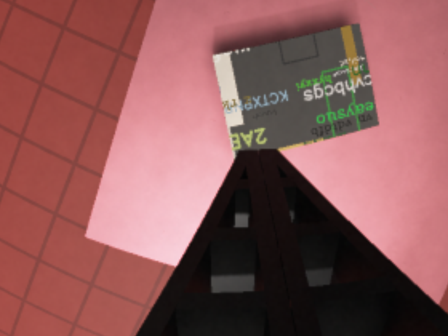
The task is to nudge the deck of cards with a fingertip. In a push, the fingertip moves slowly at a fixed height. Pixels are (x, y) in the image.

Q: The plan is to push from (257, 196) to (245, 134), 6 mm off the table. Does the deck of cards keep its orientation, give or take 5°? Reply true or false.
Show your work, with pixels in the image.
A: In the image, it goes mostly up.
The center of mass is at (296, 91).
The push's line passes left of the center of mass.
Pushing up, left of the center of mass, turns it clockwise.
Answer: false
